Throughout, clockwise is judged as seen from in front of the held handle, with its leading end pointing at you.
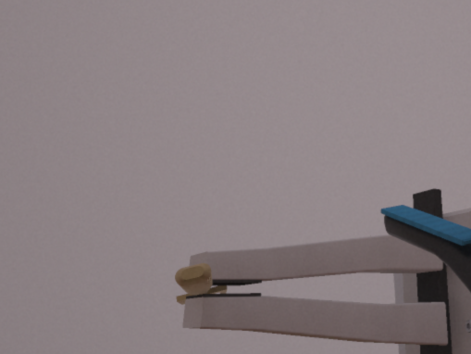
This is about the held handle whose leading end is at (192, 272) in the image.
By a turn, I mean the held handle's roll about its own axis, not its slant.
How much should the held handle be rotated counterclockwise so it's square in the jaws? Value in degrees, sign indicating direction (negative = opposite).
-12
